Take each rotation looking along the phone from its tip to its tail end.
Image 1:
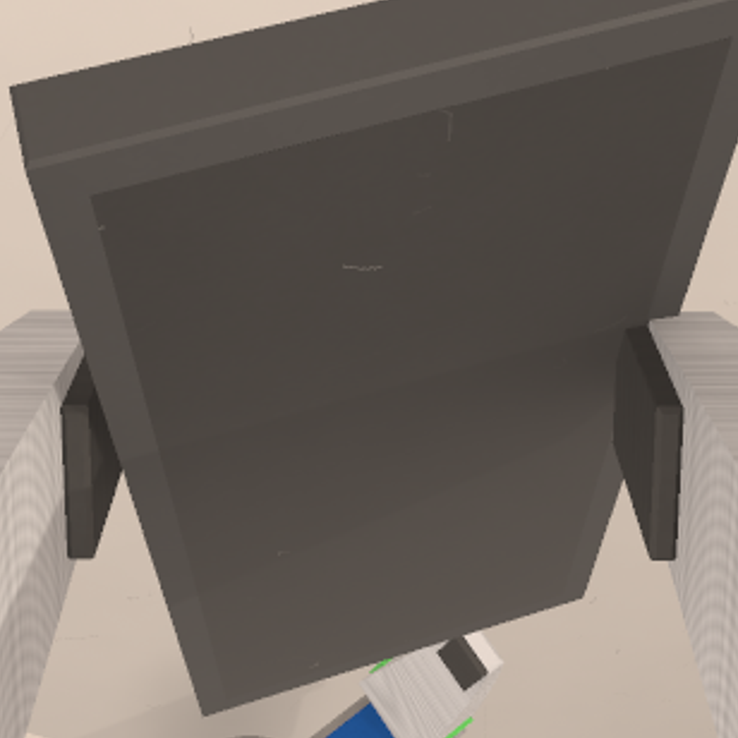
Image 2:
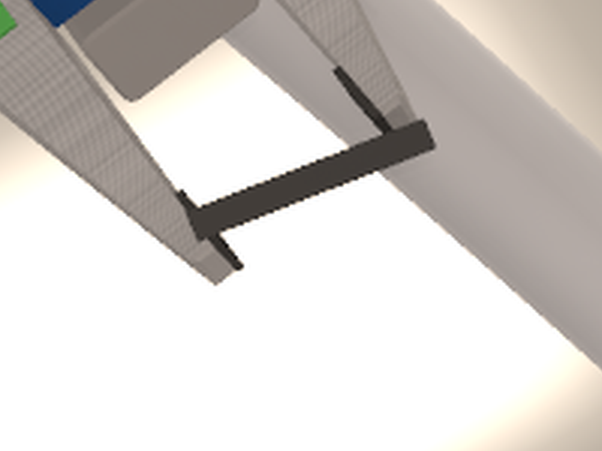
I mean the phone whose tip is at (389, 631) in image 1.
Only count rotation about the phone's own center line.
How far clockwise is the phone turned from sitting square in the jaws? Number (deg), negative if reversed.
+17
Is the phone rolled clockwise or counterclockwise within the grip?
clockwise
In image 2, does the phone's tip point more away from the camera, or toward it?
toward
